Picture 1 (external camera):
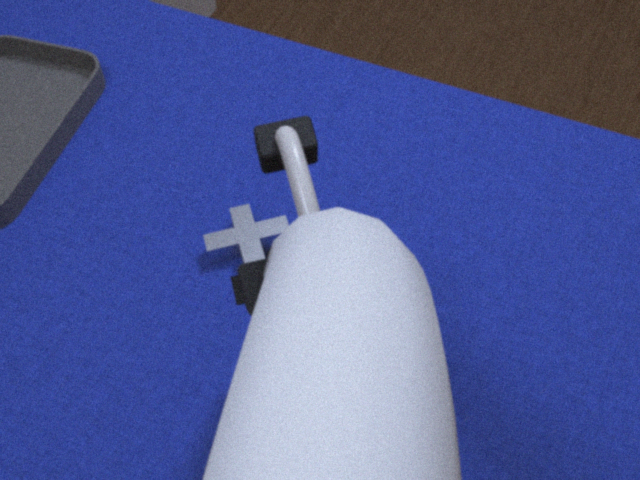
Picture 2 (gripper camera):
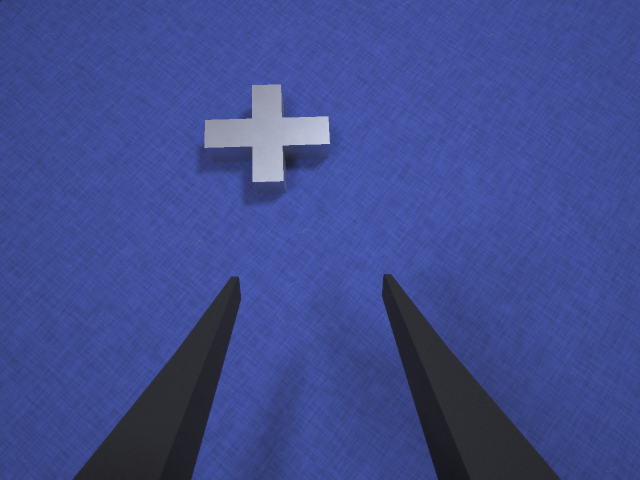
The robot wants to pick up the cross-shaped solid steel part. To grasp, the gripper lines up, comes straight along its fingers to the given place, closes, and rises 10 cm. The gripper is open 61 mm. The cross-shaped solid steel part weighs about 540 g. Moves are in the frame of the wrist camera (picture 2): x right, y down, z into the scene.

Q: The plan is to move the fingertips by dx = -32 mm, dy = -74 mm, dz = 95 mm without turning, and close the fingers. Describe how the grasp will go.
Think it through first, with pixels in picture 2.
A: Open fingertips: (223, 160) and (312, 160)
Their height above the table: 20 mm
Way in: clear.
The fingers overlap it by 10 mm from their tips.
Width at the pads: 20 mm
Once gripped, the pads press on it head-on.
Weight: about 540 g
Center of mass: (269, 140)
The pads can hold that.
Answer: It's held firmly, and lifts cleanly.

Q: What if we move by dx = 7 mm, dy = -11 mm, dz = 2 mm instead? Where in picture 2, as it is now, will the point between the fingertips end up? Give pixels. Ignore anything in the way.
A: (327, 259)

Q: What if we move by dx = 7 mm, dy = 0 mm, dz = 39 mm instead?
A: (326, 276)
